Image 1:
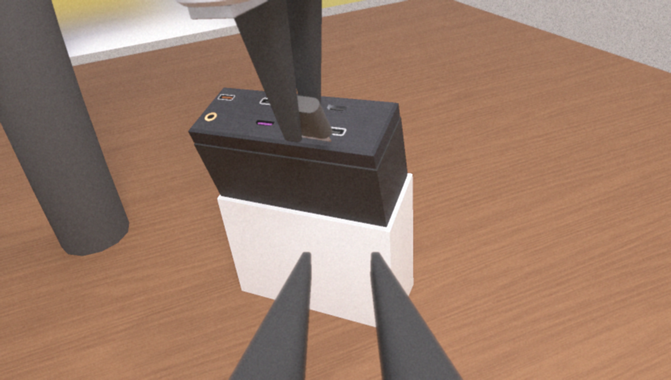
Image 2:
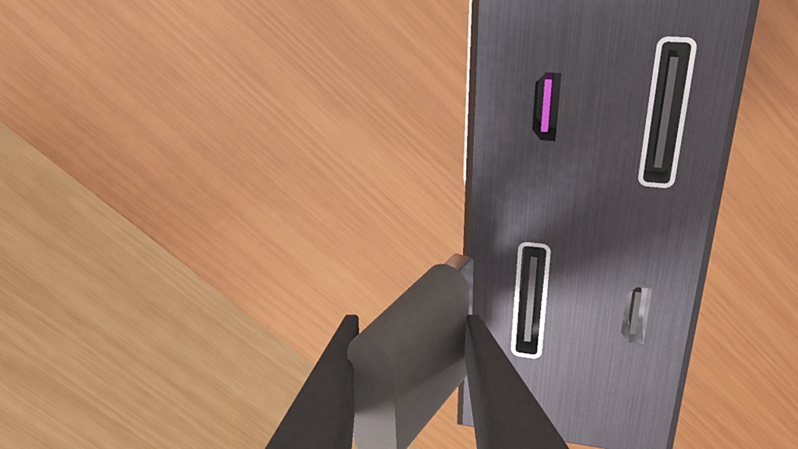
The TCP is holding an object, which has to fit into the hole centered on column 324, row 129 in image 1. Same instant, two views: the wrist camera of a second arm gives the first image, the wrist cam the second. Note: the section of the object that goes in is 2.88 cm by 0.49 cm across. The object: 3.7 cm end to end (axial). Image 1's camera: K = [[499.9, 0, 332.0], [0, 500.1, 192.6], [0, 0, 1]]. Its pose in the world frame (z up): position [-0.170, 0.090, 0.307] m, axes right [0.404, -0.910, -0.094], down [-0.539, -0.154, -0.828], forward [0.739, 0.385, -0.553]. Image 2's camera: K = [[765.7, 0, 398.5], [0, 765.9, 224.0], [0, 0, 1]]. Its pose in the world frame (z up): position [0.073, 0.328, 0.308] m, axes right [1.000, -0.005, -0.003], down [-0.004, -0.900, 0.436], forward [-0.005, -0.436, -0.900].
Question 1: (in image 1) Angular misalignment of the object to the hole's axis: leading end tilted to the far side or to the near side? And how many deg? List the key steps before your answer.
Leading end at (312, 135)
20 mm back along its center line: (303, 118)
If it were straight, that would be at (305, 111)
The difference has a component of 5.5 px to the near side
At about 0.97 px/mm, that's 5.5 / 0.97 = 5.7 mm
Its back end leans asin(5.7 / 20) = 17° that way, so its leading end points to the far side
Answer: far side, 17°
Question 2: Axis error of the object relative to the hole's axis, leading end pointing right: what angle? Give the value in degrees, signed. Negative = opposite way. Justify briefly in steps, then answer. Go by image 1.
Leading end at (312, 135)
20 mm back along its center line: (303, 118)
If it were straight, that would be at (305, 111)
The difference has a component of 3.9 px left
At about 1.61 px/mm, that's 3.9 / 1.61 = 2.4 mm
Its back end leans asin(2.4 / 20) = 7° that way, so its leading end points right
Answer: 7
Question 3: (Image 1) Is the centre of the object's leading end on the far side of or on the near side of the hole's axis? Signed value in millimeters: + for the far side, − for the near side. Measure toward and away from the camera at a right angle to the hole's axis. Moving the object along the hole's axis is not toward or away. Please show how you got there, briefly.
Image 1: leading end at (312, 135), hole at (324, 129)
Image 2: leading end at (463, 308), hole at (530, 302)
Let g be the gap along the axis, d the offset away from image 1's camera, and s the offset to the right in image 1
s ≈ -8.5 mm
In image 1 it looks -1.5 mm out along the axis: 0.78 g + 0.62 d + 0.01 s = -1.5
In image 2 it looks 4.6 mm out along the axis: 0.52 g - 0.53 d + 0.67 s = 4.6
Solving: g = 7.7 mm, d = -11.9 mm
Answer: -11.9
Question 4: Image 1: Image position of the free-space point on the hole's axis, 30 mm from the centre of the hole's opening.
(314, 94)
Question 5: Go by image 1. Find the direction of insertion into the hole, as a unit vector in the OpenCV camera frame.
[0.19, 0.67, 0.72]
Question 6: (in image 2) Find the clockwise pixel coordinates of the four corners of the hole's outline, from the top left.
(522, 245), (546, 247), (537, 355), (514, 352)
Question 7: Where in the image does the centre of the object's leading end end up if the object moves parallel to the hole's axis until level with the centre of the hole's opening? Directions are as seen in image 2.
(468, 291)
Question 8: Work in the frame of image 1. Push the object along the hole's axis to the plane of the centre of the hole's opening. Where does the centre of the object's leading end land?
(314, 144)
